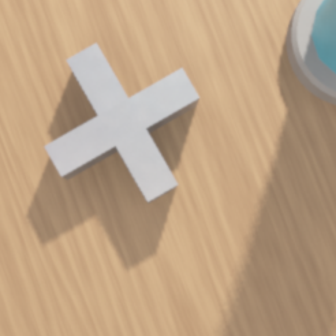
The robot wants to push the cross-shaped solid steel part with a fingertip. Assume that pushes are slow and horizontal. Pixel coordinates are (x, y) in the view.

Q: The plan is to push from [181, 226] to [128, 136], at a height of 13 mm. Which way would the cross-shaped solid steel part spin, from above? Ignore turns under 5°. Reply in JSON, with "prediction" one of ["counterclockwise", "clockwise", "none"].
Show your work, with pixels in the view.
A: In the view, it goes mostly up.
The center of mass is at [123, 125].
The push's line passes through the center of mass.
Pushing up, through the center of mass, slides it with almost no turn.
Answer: {"prediction": "none"}
